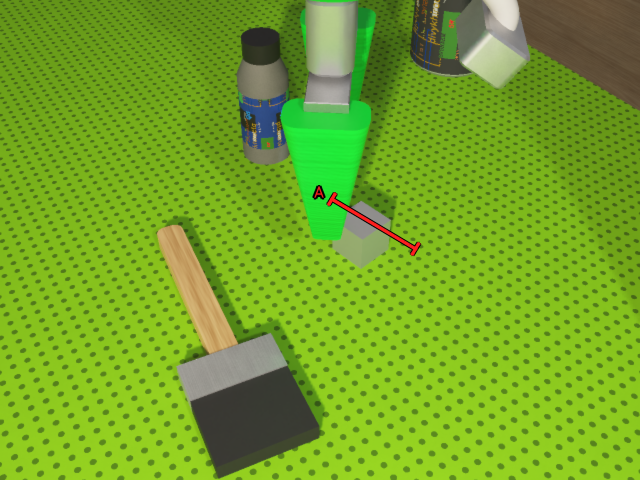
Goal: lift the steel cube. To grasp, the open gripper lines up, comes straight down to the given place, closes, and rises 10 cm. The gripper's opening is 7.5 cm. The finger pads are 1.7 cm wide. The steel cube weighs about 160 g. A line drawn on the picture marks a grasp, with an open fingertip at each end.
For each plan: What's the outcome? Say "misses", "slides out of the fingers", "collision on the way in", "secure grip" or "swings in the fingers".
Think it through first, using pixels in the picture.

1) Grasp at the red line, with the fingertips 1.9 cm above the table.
Open fingertips: (331, 199) and (415, 248)
Way in: clear.
The fingers overlap it by 0.9 cm from their tips.
Width at the pads: 2.7 cm
Once gripped, the pads press on it head-on.
Weight: about 160 g
Center of mass: (361, 234), 1.0 cm horizontally from the middle of where it's gripped
The pads can hold that.
Answer: secure grip
